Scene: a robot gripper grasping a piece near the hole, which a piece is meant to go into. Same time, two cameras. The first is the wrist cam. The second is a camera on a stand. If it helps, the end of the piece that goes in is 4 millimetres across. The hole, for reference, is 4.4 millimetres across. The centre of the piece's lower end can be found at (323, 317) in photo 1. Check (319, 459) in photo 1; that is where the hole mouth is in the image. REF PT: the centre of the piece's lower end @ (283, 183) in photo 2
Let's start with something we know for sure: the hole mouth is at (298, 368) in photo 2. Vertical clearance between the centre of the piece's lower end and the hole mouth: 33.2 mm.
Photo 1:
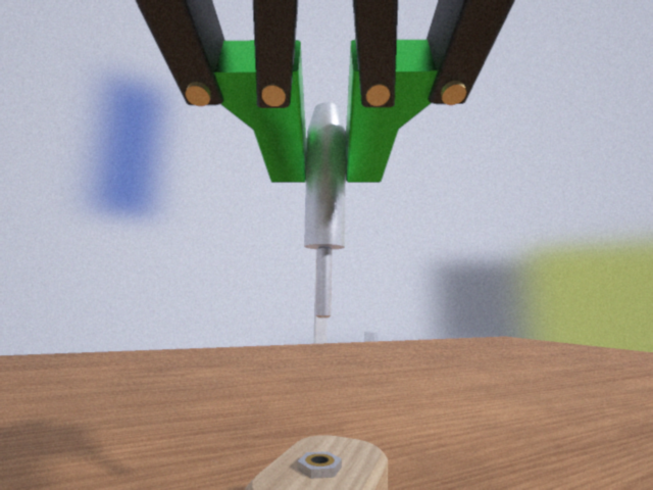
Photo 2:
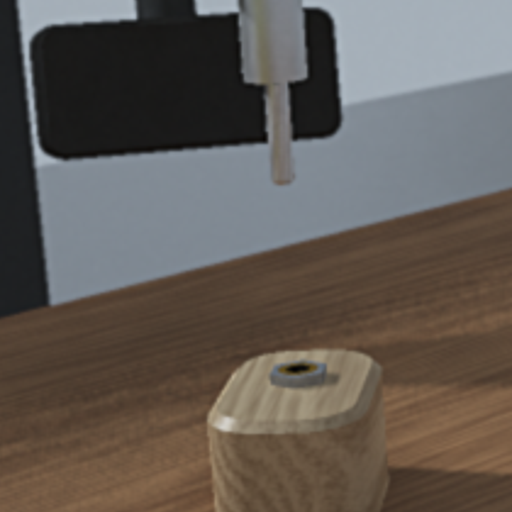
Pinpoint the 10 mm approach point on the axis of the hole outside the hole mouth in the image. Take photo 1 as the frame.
(320, 415)
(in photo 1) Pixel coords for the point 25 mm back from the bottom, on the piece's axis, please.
(324, 220)
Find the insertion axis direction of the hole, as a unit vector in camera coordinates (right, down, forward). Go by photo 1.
[-0.02, 0.99, -0.15]
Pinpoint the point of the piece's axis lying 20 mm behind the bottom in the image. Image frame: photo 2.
(274, 66)
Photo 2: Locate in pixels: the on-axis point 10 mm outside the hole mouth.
(293, 313)
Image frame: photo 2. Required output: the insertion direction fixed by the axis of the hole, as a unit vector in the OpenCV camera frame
[0.05, 0.97, 0.24]
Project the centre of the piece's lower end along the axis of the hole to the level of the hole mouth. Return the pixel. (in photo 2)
(297, 368)
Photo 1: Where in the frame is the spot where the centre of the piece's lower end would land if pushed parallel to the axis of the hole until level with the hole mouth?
(320, 460)
